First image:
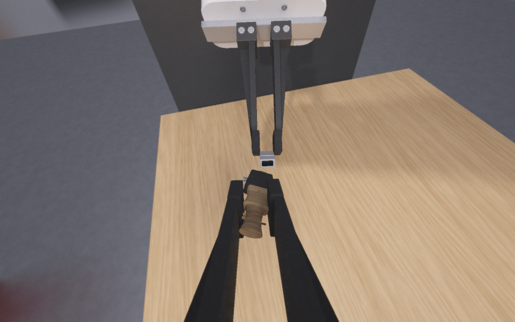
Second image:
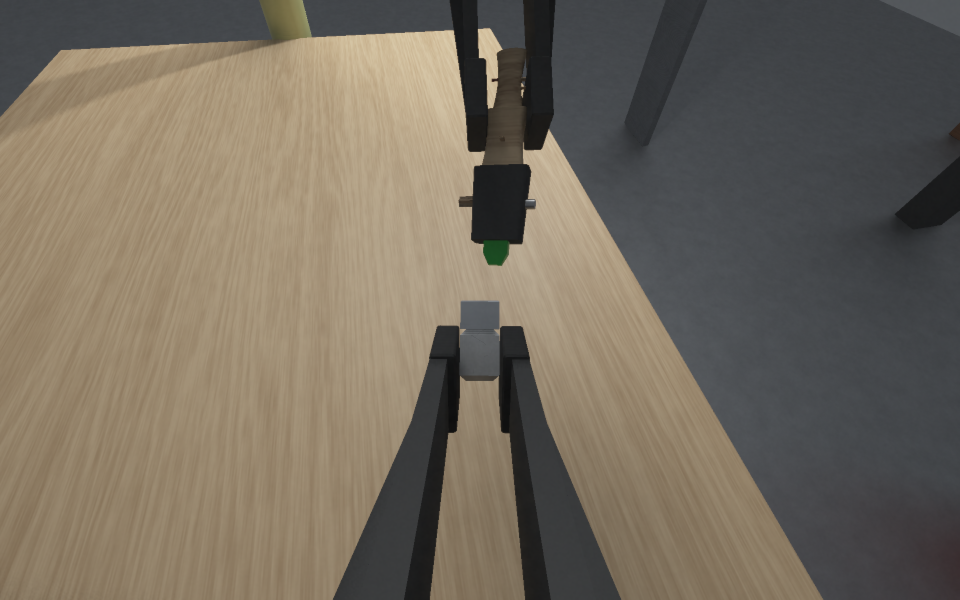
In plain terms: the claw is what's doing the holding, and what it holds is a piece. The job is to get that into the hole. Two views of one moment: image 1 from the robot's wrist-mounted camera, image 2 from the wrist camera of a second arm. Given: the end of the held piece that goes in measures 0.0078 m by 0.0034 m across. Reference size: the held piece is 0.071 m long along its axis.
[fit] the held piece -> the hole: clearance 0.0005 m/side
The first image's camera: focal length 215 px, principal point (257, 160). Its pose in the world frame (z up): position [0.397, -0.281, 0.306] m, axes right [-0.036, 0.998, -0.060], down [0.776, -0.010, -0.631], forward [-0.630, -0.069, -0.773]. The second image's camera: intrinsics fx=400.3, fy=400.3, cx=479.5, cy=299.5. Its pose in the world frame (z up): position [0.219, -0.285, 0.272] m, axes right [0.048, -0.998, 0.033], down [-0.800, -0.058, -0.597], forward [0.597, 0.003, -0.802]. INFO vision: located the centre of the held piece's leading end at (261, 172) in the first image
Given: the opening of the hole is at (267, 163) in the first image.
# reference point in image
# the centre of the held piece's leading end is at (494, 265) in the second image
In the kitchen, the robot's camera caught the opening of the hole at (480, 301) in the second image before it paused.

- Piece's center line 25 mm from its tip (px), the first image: (259, 186)
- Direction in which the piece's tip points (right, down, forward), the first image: [0.09, -0.32, 0.94]
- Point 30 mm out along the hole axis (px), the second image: (480, 205)
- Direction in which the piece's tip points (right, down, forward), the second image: [-0.08, 0.99, -0.08]
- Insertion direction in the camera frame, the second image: [-0.01, 1.00, -0.08]
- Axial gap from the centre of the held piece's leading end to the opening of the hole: 12 mm
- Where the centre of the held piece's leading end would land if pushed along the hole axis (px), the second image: (494, 302)
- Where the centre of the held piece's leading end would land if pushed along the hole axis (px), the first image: (261, 166)

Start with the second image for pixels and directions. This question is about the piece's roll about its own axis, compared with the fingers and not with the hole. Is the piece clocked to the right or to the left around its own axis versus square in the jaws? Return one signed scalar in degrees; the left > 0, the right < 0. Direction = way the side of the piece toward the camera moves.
+16

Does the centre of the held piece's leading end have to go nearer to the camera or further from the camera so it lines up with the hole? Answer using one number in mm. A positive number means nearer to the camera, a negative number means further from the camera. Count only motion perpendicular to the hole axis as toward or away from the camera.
+3

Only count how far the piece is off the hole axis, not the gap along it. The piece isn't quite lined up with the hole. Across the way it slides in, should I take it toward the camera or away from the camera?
toward

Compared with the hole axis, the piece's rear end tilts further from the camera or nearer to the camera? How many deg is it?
0°

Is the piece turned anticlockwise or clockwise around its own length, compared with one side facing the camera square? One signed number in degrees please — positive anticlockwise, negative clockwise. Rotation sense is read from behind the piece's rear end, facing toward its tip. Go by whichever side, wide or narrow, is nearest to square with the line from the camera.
-14

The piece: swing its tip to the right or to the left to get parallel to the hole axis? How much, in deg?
4° right

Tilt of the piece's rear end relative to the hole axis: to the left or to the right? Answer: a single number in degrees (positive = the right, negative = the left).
+4

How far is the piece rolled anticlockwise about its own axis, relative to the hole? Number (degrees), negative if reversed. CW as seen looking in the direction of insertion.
-16

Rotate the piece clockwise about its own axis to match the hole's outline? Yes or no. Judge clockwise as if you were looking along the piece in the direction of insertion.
No

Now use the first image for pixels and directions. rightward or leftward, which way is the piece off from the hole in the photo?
leftward

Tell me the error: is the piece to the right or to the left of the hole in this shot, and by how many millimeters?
To the left, 5 millimeters
